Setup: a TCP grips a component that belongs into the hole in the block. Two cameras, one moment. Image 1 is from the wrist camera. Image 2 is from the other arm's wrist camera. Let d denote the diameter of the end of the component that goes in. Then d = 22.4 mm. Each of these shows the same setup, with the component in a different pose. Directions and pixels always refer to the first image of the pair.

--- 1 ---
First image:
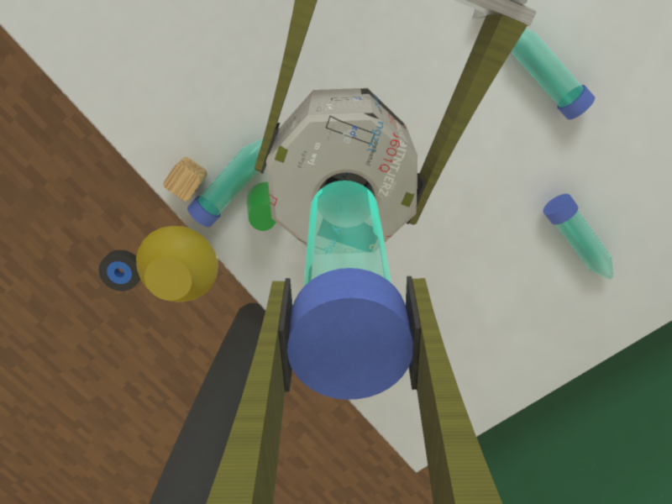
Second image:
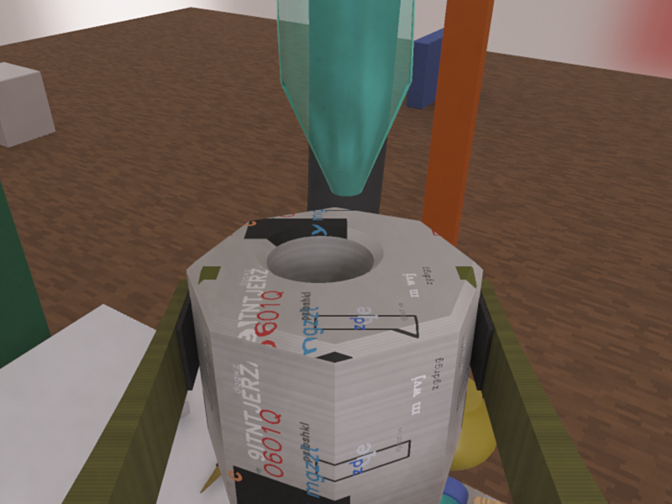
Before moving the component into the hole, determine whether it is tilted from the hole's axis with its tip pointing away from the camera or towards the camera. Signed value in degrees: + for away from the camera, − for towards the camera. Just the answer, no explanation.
0
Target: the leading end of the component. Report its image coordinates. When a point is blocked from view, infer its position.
[343, 190]
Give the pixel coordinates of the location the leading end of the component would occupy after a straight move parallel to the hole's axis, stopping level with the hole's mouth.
[343, 173]
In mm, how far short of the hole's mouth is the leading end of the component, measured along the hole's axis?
18 mm

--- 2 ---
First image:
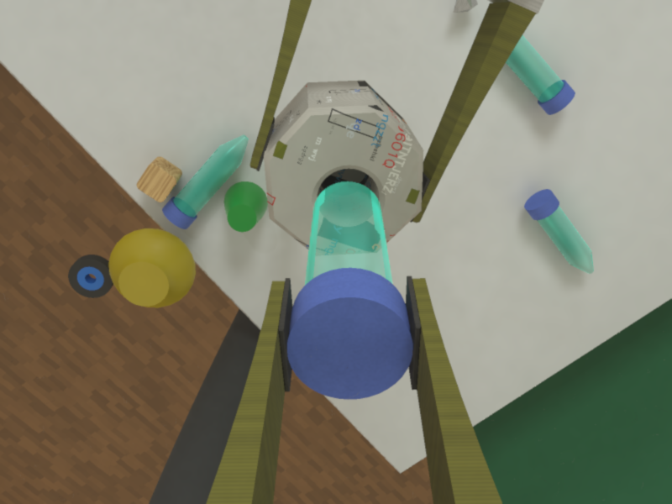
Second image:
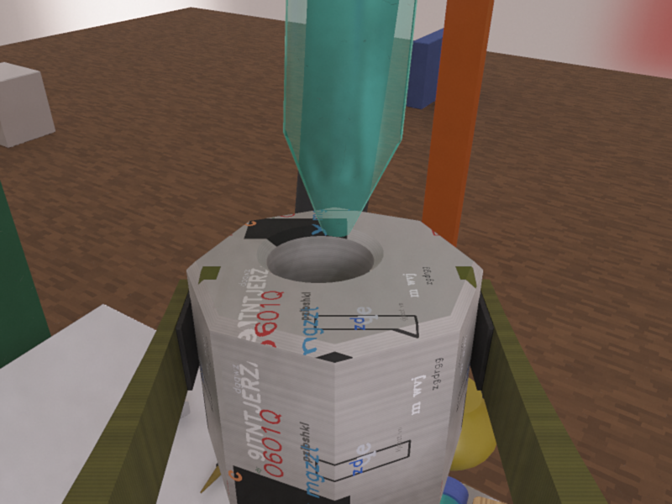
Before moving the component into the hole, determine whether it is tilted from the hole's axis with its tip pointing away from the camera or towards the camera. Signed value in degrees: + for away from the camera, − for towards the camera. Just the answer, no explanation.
1
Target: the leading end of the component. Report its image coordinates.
[346, 191]
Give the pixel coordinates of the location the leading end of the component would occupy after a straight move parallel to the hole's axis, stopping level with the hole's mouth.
[345, 184]
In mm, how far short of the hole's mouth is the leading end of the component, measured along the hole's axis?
7 mm

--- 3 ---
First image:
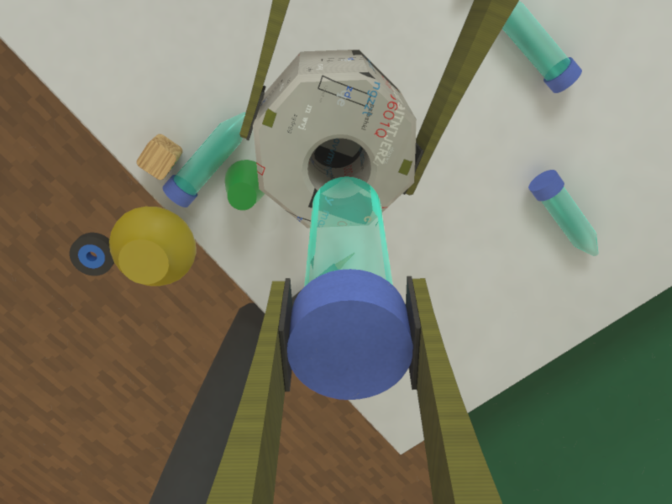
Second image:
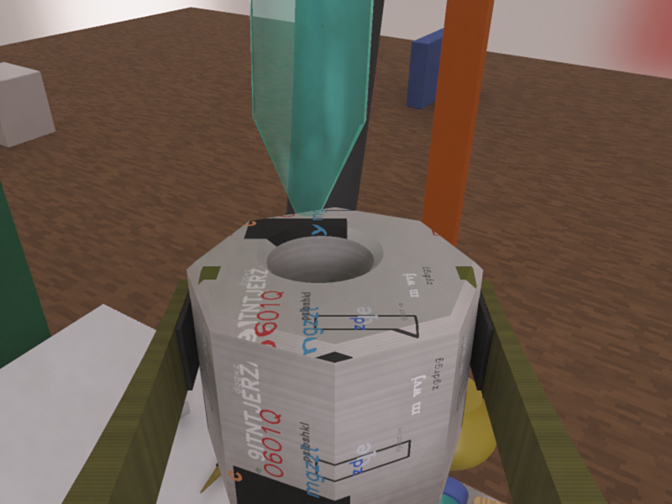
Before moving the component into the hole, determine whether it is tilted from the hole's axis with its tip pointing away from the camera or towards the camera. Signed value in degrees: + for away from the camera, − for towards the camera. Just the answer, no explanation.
0
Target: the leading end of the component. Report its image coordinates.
[346, 185]
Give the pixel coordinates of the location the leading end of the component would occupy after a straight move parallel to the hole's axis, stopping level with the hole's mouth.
[344, 176]
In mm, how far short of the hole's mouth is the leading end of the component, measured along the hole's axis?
9 mm

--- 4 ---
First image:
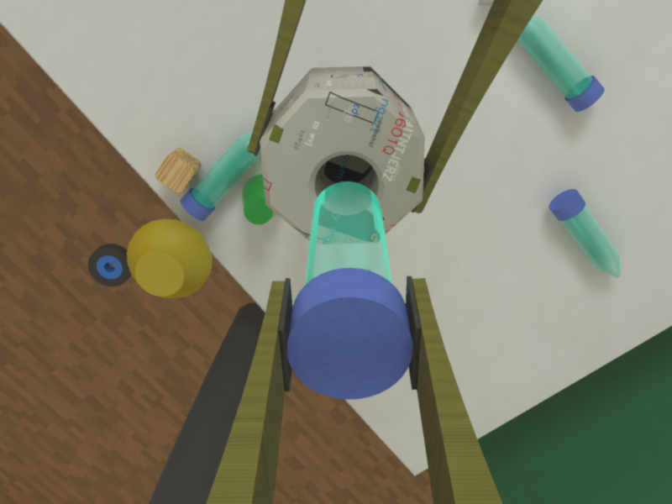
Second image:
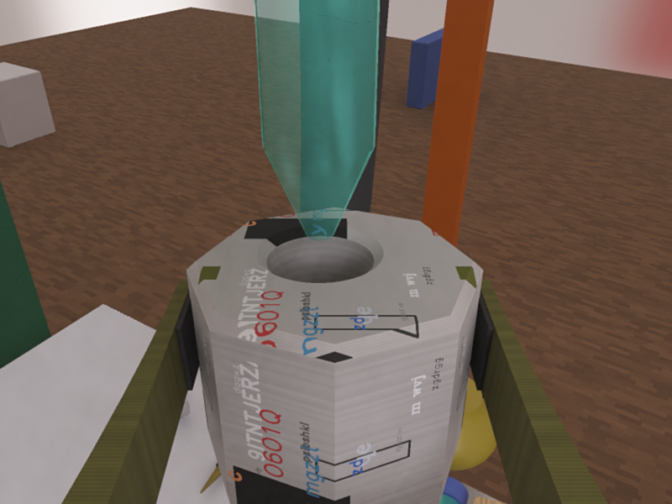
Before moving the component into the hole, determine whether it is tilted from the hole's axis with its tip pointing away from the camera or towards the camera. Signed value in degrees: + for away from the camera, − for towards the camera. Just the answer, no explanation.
0
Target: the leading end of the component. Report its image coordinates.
[346, 191]
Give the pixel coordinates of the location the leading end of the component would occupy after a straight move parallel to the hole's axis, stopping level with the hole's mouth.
[346, 187]
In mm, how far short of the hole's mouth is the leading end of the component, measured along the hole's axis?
4 mm

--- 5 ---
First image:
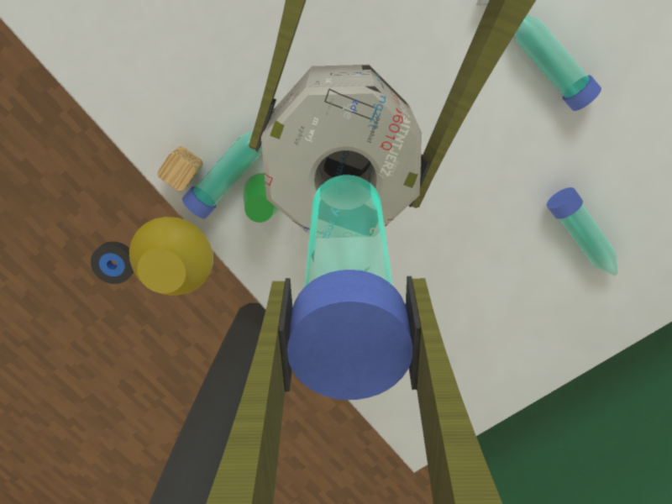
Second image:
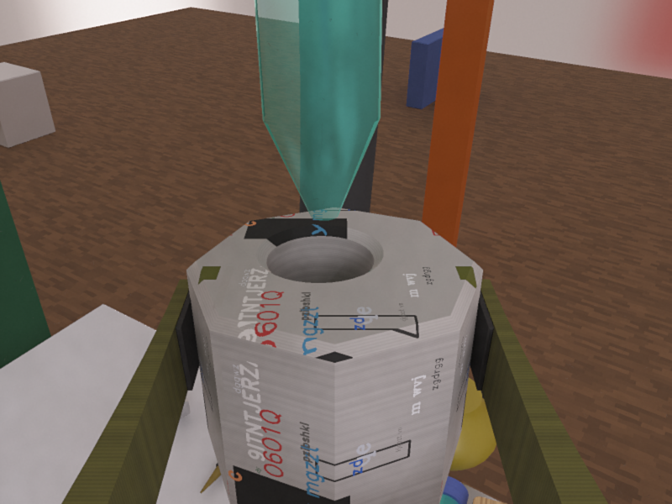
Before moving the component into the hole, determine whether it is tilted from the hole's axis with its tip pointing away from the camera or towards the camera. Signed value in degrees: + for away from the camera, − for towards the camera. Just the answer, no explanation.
-2
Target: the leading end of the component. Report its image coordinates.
[346, 183]
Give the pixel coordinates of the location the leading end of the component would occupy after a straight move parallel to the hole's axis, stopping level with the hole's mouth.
[346, 173]
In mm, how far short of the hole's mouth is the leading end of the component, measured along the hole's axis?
10 mm

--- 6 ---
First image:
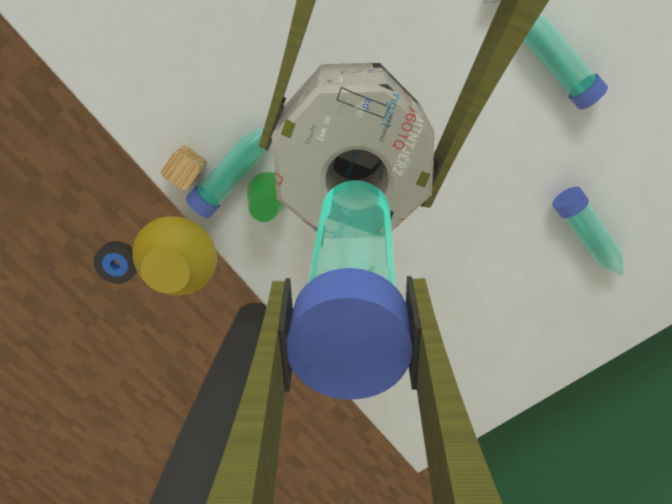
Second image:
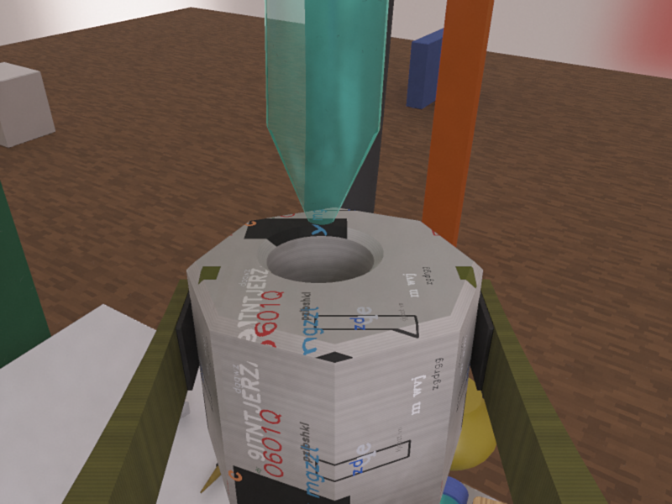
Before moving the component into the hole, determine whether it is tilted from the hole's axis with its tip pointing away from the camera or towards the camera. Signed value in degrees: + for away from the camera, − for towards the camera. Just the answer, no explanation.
0
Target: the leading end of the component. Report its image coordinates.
[356, 190]
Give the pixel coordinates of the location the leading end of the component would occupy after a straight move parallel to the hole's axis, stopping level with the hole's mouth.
[356, 183]
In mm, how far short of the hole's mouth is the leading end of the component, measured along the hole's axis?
7 mm
